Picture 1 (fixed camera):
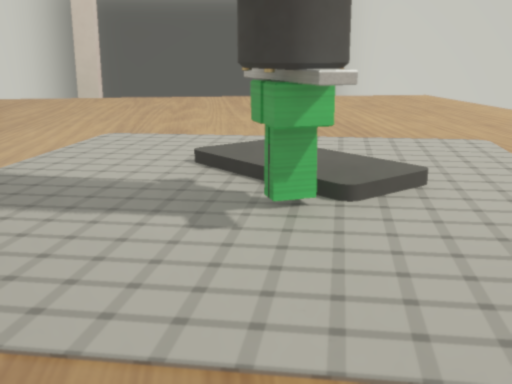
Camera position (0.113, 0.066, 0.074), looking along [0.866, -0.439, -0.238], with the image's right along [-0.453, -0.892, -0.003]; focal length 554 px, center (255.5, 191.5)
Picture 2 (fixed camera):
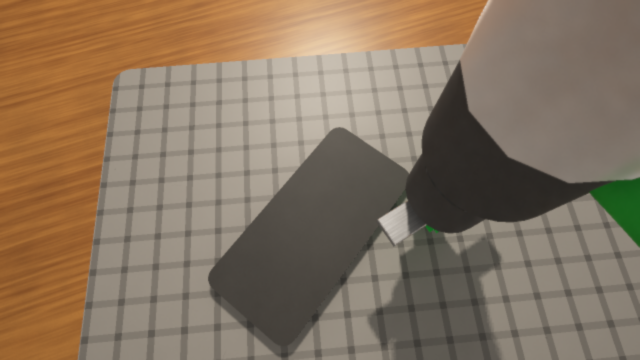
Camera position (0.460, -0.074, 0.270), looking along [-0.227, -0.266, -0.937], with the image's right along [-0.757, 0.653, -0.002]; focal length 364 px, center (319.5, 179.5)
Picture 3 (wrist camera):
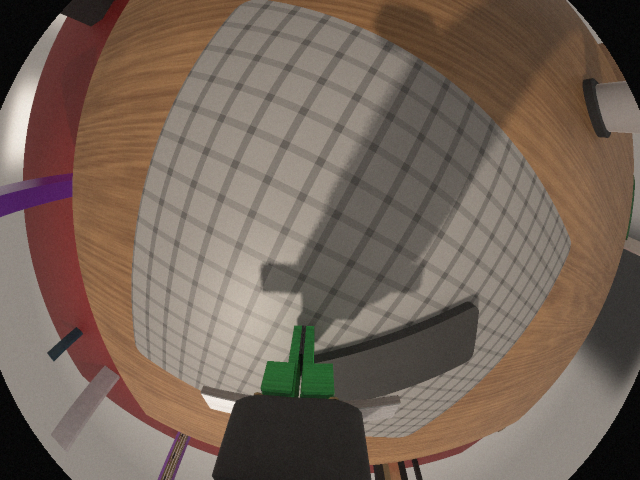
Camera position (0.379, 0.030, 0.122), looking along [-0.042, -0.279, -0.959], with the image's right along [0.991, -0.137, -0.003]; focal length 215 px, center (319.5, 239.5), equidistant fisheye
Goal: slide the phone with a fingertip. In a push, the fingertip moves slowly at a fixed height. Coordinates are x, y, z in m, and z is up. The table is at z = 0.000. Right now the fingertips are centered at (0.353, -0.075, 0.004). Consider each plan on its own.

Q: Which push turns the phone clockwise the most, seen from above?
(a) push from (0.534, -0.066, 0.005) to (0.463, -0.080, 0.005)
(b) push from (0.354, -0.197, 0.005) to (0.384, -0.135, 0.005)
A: (b)

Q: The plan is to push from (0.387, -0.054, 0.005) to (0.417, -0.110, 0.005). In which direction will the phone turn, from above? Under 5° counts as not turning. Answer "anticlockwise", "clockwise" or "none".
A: none

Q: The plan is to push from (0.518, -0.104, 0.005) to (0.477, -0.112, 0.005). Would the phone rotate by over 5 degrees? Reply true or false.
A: false

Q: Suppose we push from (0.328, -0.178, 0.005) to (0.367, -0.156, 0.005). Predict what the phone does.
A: It slides along with almost no turn.

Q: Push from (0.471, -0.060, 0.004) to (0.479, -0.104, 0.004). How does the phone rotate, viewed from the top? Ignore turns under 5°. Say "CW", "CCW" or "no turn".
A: CW

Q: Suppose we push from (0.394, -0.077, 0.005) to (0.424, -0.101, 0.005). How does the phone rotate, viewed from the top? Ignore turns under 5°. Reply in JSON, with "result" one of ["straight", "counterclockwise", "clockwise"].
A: {"result": "clockwise"}

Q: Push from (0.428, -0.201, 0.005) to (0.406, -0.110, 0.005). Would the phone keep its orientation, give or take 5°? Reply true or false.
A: false

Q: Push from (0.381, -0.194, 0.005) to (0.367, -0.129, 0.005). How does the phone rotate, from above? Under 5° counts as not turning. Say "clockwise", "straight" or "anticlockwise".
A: clockwise

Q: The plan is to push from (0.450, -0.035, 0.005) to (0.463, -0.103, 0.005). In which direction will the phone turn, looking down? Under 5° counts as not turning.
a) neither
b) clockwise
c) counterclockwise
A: b
